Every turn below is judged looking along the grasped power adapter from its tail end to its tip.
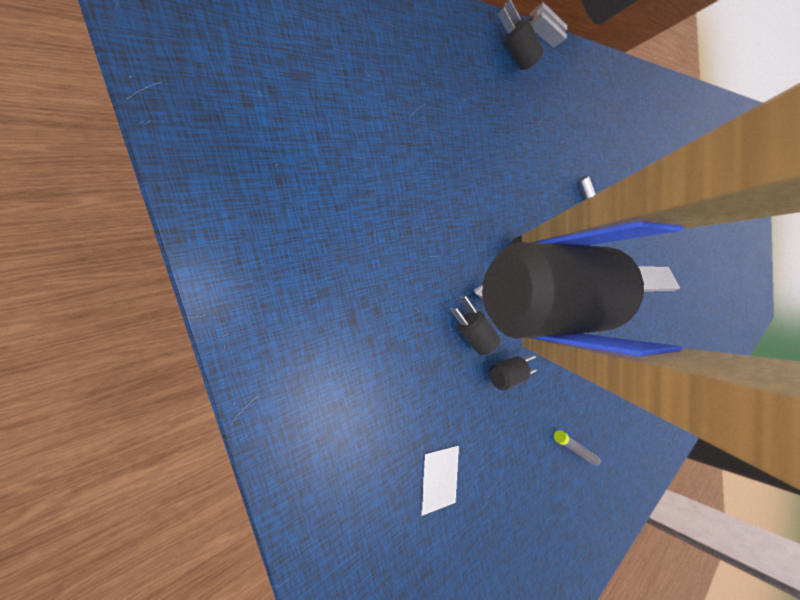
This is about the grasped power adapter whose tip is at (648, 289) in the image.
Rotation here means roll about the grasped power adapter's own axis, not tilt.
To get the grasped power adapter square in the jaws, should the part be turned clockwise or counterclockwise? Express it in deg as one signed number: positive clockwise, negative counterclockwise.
24
